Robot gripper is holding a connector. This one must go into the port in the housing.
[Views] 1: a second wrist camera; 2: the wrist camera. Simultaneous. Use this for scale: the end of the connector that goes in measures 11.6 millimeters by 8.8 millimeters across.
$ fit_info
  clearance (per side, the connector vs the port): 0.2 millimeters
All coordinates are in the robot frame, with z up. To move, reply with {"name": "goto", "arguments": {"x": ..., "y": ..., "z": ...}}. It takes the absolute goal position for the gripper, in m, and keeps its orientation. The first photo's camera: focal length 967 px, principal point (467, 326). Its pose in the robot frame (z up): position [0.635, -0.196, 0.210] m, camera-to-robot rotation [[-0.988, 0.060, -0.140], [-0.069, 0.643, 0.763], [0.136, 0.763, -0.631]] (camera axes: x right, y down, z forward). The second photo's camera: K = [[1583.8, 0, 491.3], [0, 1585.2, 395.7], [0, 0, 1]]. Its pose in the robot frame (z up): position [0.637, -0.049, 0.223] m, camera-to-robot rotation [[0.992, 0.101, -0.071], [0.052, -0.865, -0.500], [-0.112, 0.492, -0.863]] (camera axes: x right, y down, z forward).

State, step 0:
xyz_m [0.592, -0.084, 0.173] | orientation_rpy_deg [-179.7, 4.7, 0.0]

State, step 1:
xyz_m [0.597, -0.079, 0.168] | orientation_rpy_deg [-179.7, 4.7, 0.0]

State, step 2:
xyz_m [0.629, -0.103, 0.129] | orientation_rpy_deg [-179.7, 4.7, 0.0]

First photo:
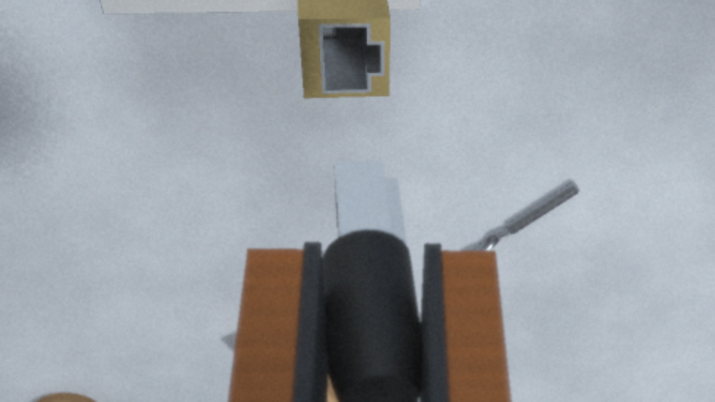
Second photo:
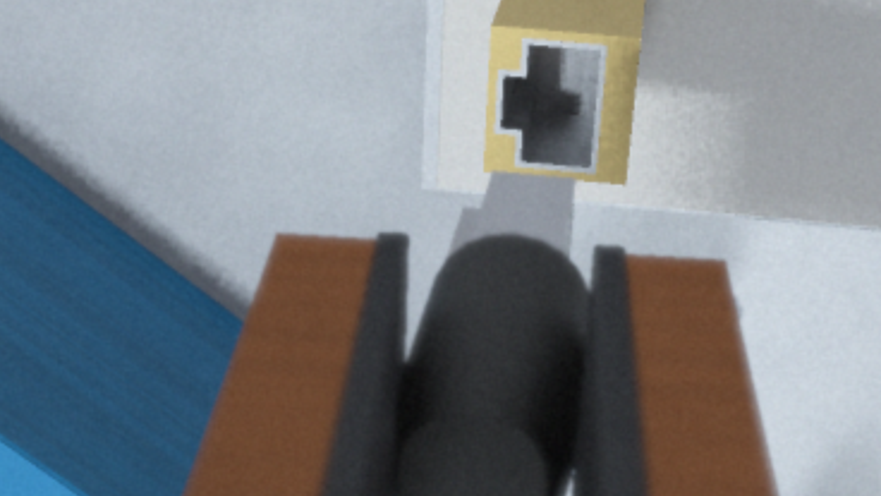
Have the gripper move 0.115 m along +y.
{"name": "goto", "arguments": {"x": 0.629, "y": 0.012, "z": 0.129}}
